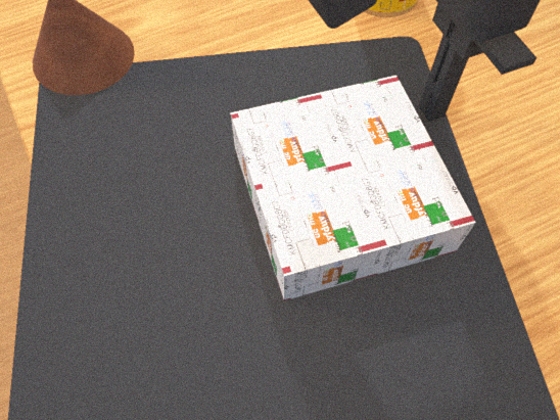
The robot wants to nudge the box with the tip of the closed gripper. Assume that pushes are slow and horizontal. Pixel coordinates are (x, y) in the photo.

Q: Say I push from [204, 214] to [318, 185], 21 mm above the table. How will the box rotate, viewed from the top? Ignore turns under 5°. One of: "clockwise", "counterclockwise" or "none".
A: none
